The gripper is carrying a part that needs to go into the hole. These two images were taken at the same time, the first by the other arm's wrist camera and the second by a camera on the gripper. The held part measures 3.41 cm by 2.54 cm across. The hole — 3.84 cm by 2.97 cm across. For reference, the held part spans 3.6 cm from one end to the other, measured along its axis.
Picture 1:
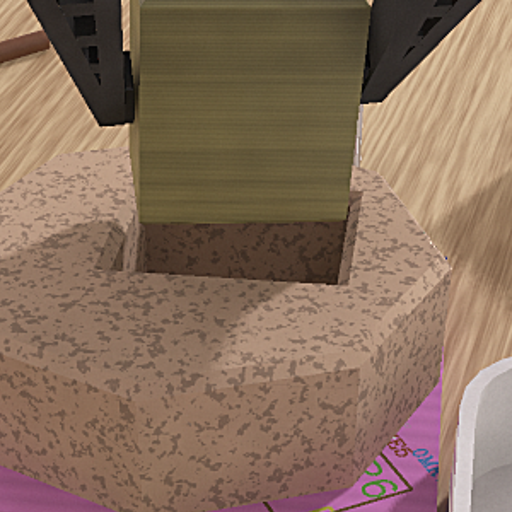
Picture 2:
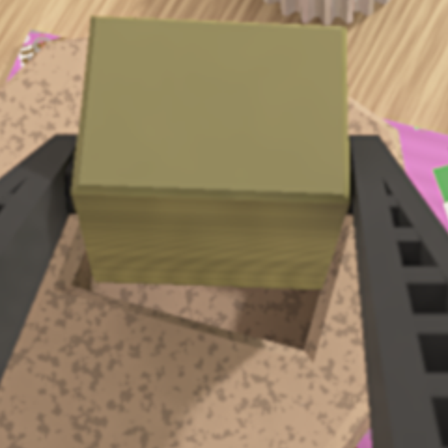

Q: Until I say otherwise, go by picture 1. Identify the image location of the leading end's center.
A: (233, 189)

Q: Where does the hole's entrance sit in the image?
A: (233, 228)

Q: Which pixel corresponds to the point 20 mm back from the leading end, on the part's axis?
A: (240, 75)

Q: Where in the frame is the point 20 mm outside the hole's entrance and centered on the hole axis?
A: (233, 118)

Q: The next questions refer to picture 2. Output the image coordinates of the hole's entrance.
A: (213, 228)

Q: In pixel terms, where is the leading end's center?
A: (212, 209)

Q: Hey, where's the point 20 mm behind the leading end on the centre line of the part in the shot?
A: (214, 156)

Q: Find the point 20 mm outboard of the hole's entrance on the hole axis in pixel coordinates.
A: (208, 177)

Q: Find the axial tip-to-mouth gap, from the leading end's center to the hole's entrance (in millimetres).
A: 7 mm

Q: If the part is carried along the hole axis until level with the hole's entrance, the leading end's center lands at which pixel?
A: (214, 226)

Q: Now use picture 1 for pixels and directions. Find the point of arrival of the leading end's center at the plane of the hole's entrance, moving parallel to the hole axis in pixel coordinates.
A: (234, 227)

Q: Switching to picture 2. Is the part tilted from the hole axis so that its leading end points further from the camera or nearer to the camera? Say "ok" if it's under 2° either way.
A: ok

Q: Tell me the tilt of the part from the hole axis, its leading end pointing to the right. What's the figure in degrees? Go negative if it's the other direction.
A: -3

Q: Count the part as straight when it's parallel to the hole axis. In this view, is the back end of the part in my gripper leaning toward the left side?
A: No

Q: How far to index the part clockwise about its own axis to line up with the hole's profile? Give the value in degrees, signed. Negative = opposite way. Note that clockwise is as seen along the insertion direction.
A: +15

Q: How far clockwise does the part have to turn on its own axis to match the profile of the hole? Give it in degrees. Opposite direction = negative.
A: +15
